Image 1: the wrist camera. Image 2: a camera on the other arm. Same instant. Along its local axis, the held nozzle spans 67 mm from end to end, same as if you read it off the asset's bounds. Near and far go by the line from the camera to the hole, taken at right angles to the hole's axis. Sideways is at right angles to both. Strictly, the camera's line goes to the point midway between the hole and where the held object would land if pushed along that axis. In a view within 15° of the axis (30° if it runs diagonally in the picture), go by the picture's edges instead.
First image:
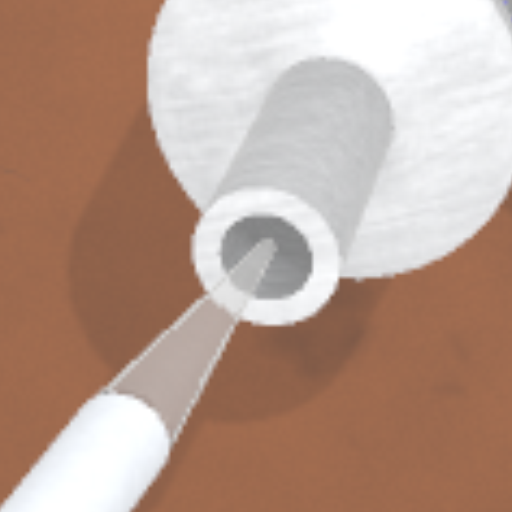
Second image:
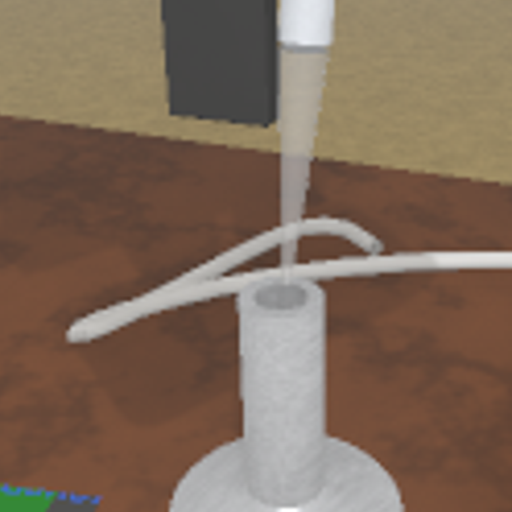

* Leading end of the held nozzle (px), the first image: (268, 245)
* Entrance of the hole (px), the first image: (266, 257)
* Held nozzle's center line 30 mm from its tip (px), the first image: (117, 444)
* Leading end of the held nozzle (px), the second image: (285, 283)
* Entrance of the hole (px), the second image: (281, 296)
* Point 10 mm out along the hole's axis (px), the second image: (279, 223)
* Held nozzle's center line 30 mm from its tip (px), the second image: (305, 31)
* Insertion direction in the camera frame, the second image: [0.01, 0.90, 0.43]
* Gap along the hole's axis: 3.0 mm
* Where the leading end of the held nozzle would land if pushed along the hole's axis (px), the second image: (286, 305)
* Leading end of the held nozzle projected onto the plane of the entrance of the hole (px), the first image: (276, 229)

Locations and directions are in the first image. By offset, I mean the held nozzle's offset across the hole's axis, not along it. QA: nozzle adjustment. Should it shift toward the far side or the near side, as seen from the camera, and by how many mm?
Far side, 2.4 mm

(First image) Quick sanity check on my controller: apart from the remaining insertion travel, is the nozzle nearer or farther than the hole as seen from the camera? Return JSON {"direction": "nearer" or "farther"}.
{"direction": "nearer"}

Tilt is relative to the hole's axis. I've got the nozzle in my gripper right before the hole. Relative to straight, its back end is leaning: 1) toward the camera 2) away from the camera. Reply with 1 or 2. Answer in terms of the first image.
2

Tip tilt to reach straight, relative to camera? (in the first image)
4° away from the camera.

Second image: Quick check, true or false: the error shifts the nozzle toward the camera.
True

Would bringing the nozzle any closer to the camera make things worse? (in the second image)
Yes
